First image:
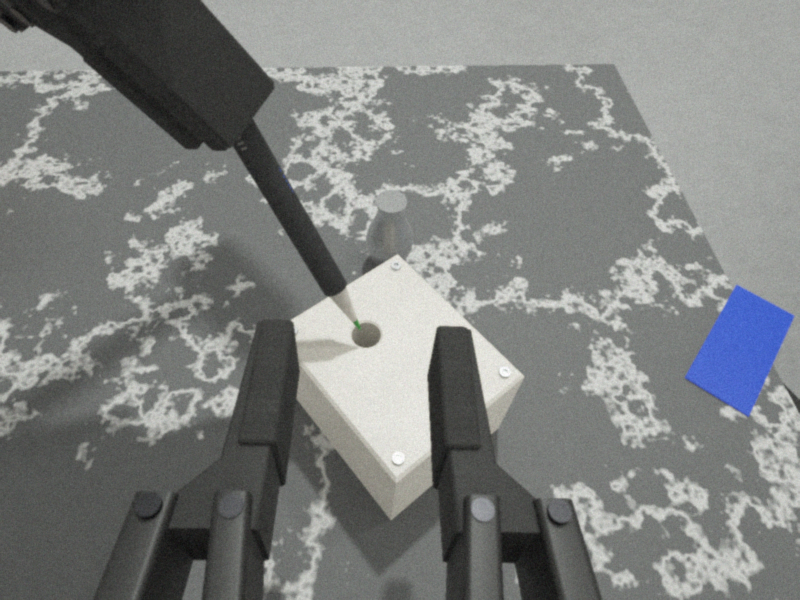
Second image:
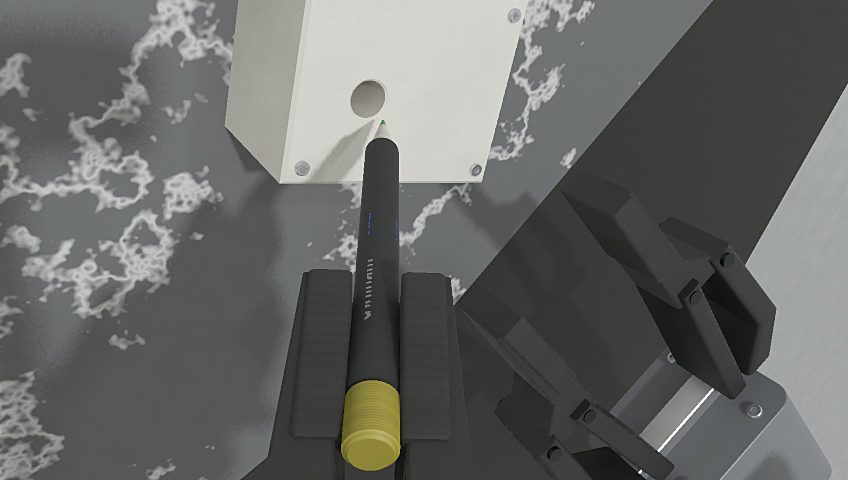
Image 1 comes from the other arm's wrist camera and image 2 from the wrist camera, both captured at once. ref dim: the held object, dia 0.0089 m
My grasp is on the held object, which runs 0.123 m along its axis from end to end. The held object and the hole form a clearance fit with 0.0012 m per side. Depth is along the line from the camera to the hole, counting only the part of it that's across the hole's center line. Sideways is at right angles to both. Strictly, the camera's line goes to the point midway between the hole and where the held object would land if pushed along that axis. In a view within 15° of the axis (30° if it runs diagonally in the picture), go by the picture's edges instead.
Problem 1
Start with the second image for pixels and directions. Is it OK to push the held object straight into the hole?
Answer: No. Swing the held object's back end 20 degrees up in the image and 22 degrees away from the camera, pivoting on its leading end. Move the held object 3 mm up in the image and 2 mm towards the camera. Then guide it straight in.
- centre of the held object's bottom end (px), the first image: (359, 329)
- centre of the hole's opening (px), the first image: (366, 334)
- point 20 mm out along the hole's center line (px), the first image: (365, 304)
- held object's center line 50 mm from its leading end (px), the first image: (294, 219)
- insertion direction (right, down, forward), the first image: [-0.04, 0.57, 0.82]
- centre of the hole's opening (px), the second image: (369, 100)
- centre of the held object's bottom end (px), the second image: (383, 121)
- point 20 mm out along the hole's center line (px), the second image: (402, 122)
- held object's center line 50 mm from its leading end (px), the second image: (379, 208)
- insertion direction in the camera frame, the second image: [-0.51, -0.44, 0.74]
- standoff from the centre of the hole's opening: 8 mm
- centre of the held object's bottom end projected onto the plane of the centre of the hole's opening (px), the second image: (369, 111)
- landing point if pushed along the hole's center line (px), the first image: (360, 340)
